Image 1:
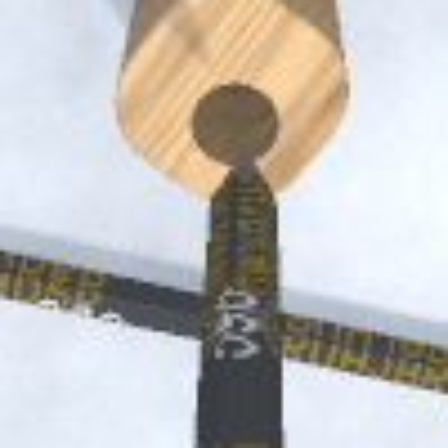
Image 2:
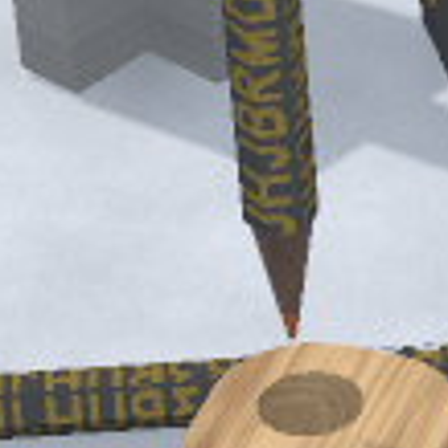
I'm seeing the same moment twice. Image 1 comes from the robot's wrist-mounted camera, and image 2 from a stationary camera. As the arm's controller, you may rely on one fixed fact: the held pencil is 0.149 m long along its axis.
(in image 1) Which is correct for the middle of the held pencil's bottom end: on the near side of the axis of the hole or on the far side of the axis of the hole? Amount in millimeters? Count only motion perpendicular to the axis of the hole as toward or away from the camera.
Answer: 0 mm
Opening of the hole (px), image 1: (235, 125)
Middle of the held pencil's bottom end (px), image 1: (245, 150)
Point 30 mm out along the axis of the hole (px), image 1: (233, 202)
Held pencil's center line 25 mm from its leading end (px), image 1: (243, 219)
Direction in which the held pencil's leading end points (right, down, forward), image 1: [-0.05, -0.36, 0.93]
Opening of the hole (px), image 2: (310, 403)
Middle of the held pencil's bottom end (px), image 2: (292, 337)
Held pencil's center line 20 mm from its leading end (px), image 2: (280, 210)
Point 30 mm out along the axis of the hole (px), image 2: (292, 215)
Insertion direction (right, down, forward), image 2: [-0.06, 0.77, 0.63]
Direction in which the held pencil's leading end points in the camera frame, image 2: [-0.06, 0.77, 0.63]
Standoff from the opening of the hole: 11 mm
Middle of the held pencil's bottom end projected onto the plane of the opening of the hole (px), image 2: (299, 407)
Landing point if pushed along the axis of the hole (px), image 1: (245, 123)
